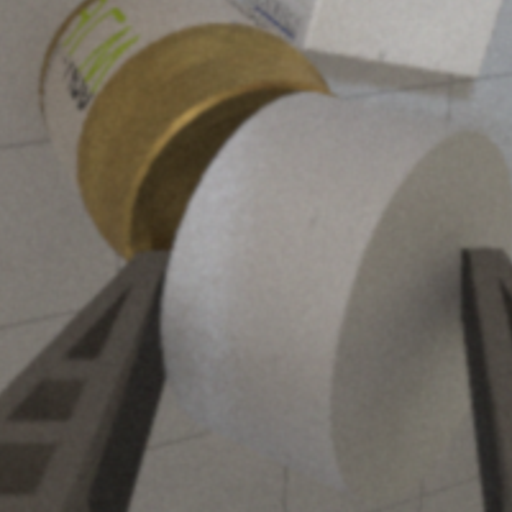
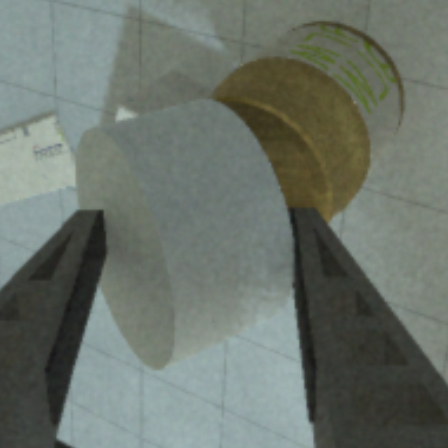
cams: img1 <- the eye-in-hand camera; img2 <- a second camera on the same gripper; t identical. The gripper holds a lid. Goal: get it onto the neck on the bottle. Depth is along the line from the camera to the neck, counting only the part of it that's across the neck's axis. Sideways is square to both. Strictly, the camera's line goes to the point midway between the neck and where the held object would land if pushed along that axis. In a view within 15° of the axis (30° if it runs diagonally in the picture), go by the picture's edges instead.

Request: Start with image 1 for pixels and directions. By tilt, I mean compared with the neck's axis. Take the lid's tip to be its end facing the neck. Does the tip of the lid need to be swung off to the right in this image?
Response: Yes.
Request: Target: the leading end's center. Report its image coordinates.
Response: [277, 258]
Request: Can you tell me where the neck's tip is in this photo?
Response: [260, 210]
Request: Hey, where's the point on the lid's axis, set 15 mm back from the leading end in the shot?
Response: [377, 292]
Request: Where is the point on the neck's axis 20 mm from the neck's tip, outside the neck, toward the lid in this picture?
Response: [319, 284]
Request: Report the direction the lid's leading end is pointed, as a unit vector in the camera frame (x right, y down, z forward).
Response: [-0.85, -0.15, 0.51]
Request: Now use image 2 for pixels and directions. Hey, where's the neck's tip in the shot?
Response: [245, 181]
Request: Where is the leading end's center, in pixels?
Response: [229, 207]
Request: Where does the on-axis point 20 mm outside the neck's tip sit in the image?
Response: [198, 232]
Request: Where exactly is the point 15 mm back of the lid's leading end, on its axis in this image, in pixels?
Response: [159, 232]
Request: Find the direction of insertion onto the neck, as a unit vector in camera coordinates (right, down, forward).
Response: [0.45, -0.30, 0.84]
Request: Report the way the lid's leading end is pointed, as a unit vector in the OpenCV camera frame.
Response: [0.85, -0.19, 0.49]
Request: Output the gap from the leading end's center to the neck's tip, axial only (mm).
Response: 11.1
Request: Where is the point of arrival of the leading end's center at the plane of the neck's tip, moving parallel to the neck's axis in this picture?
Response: [254, 180]
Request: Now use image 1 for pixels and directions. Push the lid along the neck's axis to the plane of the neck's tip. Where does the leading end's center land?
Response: [247, 218]
